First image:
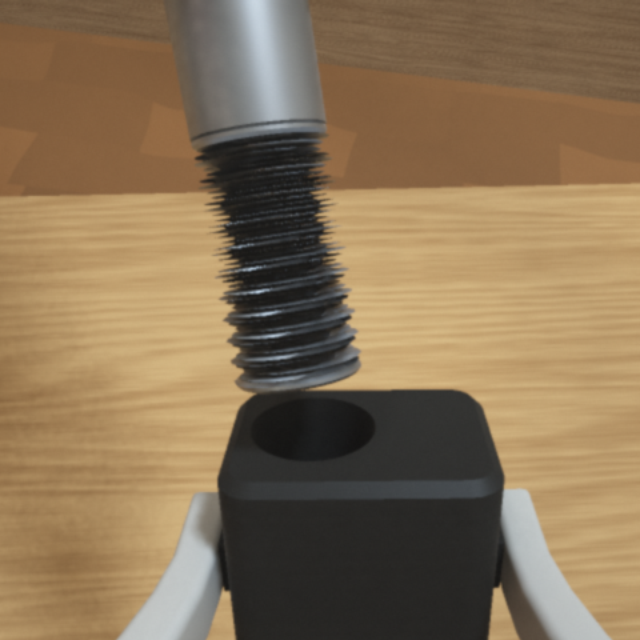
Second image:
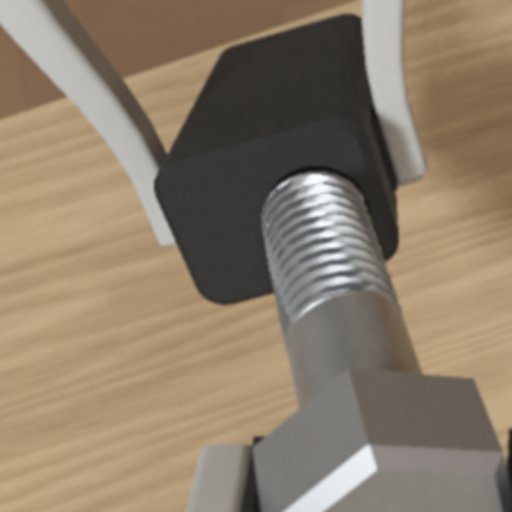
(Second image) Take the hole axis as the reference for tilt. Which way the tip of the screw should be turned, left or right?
It should be turned to the right.
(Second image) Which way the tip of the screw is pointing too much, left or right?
It points too much to the left.
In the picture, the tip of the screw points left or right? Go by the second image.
left
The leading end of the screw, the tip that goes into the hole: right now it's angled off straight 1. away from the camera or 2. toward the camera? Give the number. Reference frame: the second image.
2
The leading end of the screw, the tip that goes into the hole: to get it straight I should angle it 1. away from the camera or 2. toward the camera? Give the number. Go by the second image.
1
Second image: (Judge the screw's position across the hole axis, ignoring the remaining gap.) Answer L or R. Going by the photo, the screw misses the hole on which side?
L
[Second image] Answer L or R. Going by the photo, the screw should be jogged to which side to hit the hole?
R
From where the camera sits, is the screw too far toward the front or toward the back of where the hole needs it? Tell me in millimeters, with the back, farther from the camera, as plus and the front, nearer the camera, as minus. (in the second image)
-5 mm
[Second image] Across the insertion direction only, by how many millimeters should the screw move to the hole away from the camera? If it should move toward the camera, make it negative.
+5 mm
